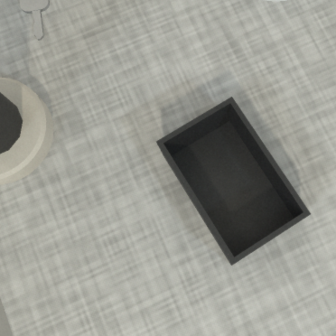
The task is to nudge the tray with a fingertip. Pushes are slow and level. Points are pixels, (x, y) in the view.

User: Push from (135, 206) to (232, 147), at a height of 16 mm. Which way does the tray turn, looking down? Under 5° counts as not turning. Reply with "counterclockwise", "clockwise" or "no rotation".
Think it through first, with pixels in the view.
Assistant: In the view, it goes mostly right.
The center of mass is at (231, 184).
The push's line passes above the center of mass.
Pushing right, above the center of mass, turns it clockwise.
Answer: clockwise
